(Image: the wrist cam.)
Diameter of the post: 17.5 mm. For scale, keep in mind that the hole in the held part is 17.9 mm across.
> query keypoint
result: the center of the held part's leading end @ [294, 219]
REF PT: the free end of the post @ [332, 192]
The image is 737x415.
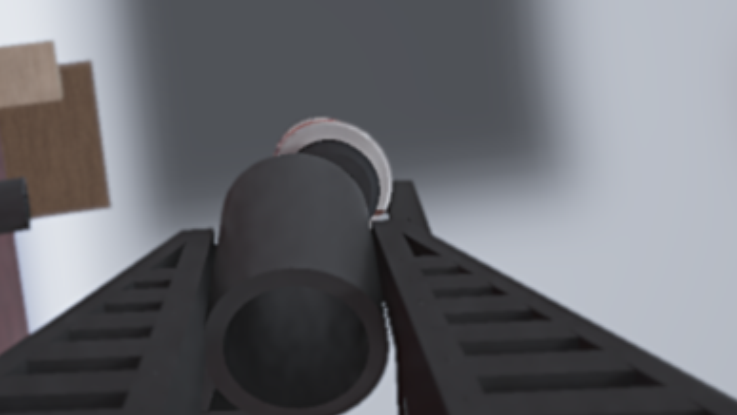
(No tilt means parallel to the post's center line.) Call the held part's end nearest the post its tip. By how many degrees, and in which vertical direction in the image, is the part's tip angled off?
21° up
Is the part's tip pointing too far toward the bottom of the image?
No
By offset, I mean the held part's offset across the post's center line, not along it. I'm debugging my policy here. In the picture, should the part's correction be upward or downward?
Upward
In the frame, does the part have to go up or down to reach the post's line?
It has to go up in the frame.
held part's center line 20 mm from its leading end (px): [295, 289]
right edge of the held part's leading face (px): [367, 219]
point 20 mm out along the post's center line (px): [337, 204]
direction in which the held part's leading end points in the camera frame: [0.04, -0.36, 0.93]
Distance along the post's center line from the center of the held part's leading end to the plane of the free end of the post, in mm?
Can't tell exactly from nearly end-on: about 8 to 25 mm. A side view would help.
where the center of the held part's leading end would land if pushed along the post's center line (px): [294, 208]
